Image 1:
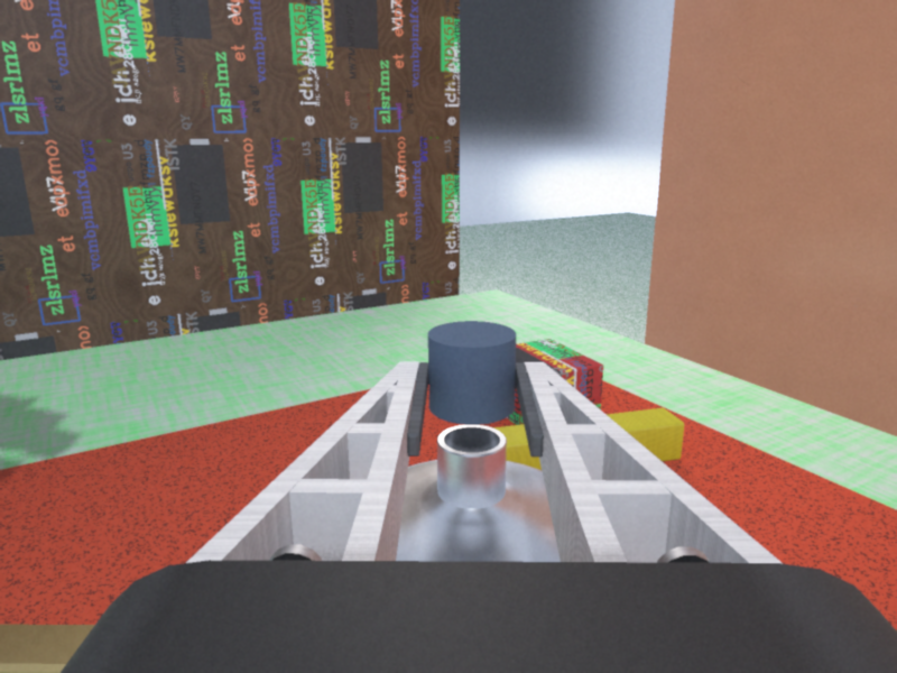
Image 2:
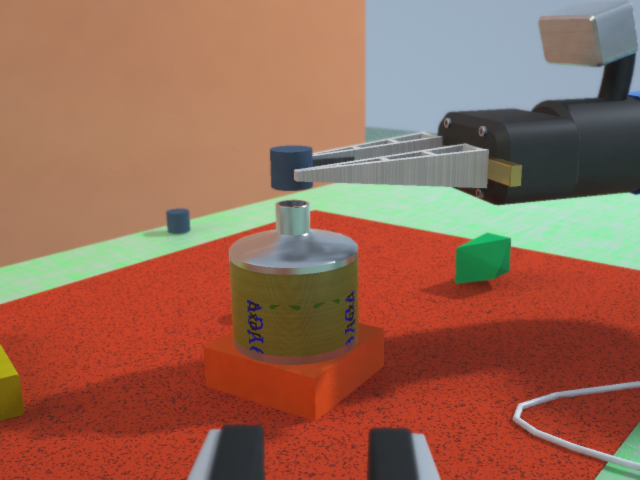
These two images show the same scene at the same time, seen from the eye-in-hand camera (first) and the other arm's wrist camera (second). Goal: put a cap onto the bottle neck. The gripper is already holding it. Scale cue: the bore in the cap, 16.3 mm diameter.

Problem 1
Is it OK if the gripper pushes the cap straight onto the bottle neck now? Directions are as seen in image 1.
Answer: Yes. It's lined up and straight, so guide it straight on.
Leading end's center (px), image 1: (471, 407)
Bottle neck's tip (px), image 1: (471, 439)
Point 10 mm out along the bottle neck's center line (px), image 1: (472, 398)
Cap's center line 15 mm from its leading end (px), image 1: (471, 342)
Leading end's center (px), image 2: (292, 186)
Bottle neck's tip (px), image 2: (292, 203)
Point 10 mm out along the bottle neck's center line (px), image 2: (291, 181)
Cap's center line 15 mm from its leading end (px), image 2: (291, 153)
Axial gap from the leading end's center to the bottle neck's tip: 7.8 mm
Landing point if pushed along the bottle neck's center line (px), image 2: (292, 203)
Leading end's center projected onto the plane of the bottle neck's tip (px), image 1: (471, 439)
